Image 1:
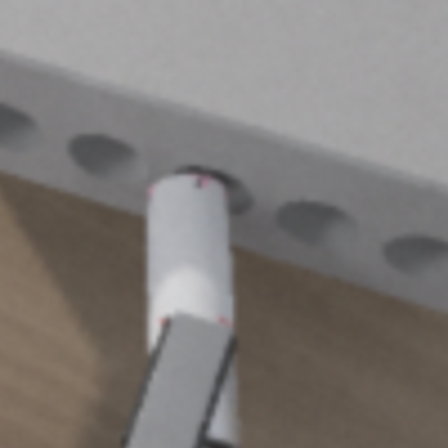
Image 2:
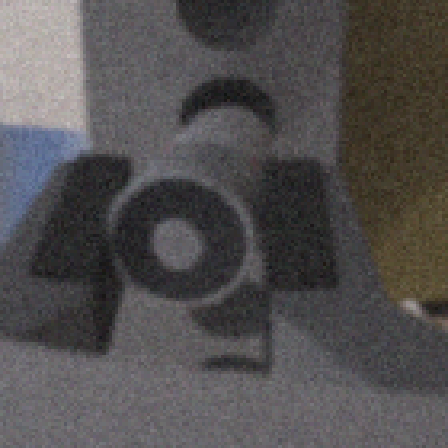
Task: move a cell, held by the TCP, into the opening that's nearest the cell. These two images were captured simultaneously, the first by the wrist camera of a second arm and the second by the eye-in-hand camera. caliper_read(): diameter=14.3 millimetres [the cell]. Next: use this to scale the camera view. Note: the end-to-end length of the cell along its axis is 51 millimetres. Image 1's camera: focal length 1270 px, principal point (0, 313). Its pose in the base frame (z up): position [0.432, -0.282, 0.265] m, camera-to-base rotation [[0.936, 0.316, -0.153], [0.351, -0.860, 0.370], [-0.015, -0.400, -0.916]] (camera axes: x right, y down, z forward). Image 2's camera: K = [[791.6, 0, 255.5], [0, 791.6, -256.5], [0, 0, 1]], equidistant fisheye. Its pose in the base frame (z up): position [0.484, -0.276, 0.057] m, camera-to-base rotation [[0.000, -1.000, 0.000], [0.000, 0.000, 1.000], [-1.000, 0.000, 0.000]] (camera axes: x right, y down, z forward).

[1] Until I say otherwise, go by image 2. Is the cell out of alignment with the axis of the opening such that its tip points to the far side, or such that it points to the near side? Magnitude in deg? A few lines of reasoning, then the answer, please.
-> Tip at (227, 149)
50 mm back along its center line: (179, 241)
If it were straight, that would be at (212, 374)
The difference has a component of 112.8 px to the near side
At about 7.17 px/mm, that's 112.8 / 7.17 = 15.7 mm
Its tail end leans asin(15.7 / 50) = 18° that way, so its tip points to the far side
Final answer: 18° to the far side
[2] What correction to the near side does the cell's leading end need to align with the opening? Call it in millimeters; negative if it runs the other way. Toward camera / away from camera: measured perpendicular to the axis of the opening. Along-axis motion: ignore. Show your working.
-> Image 2: tip at (227, 149), opening at (229, 120)
Image 1: tip at (186, 194), opening at (211, 191)
Let g be the gap along the axis, d the offset away from image 2's camera, and s the offset to the right in image 2
s ≈ 0.1 mm
In image 2 it looks 4.6 mm out along the axis: 0.46 g + 0.89 d = 4.6
In image 1 it looks 1.9 mm out along the axis: 0.86 g - 0.02 d + 0.5 s = 1.9
Solving: g = 2.2 mm, d = 4.0 mm
Final answer: 4.0
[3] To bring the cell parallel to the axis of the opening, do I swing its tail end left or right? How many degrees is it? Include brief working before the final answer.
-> Tip at (227, 149)
50 mm back along its center line: (179, 241)
If it were straight, that would be at (212, 374)
The difference has a component of 40.9 px left
At about 10.41 px/mm, that's 40.9 / 10.41 = 3.9 mm
Its tail end leans asin(3.9 / 50) = 4° that way, so its tip points right
Final answer: 4° right
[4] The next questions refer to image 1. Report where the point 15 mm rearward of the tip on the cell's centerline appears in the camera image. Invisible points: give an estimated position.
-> (189, 266)
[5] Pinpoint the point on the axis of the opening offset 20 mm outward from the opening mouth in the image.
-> (178, 285)
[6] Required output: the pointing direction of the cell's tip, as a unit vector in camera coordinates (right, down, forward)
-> [0.03, -0.89, 0.45]
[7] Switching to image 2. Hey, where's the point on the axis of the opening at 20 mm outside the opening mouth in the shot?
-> (224, 186)
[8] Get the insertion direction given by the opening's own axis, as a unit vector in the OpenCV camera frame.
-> [0.00, 0.00, 1.00]
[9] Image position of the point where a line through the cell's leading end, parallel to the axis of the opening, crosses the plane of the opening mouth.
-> (228, 143)
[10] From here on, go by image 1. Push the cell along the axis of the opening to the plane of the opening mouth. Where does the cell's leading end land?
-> (189, 184)
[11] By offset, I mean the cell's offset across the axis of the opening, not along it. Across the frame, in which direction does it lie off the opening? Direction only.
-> left
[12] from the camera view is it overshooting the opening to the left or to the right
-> to the left
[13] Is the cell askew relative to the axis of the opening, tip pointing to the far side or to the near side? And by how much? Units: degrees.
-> 4° to the far side
